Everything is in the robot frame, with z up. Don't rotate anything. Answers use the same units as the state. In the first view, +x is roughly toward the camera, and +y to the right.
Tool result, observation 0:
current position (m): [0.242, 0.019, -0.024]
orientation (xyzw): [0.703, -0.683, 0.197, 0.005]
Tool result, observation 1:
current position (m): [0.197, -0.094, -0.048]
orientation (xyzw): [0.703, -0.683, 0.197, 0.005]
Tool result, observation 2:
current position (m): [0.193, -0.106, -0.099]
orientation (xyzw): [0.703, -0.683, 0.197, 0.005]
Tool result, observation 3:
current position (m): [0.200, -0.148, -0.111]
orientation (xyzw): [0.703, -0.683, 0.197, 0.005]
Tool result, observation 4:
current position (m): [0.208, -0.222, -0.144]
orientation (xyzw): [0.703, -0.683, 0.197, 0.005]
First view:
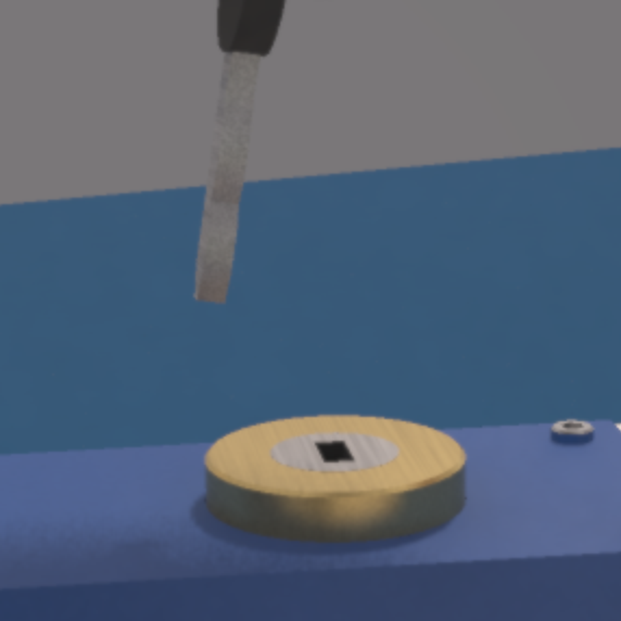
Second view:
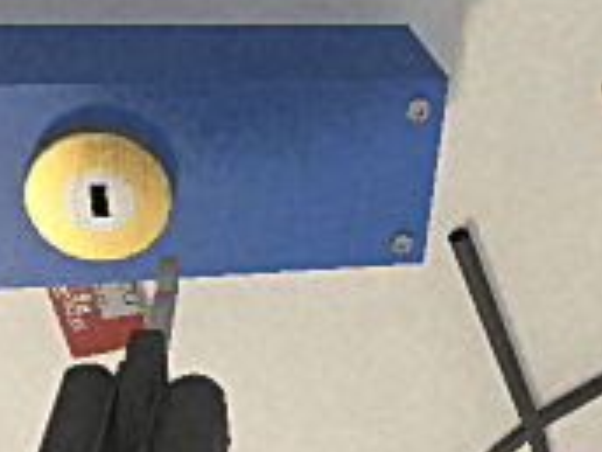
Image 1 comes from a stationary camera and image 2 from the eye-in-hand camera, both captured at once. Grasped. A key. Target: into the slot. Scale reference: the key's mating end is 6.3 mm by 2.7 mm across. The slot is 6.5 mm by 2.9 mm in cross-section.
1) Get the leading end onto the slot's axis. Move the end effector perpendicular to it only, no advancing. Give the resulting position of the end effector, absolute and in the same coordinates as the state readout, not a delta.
[0.212, -0.211, -0.144]

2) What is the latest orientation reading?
[0.703, -0.683, 0.197, 0.005]

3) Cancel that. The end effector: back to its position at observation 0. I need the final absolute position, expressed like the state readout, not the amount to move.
[0.242, 0.019, -0.024]

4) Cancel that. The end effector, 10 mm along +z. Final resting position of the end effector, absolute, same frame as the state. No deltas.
[0.208, -0.222, -0.134]
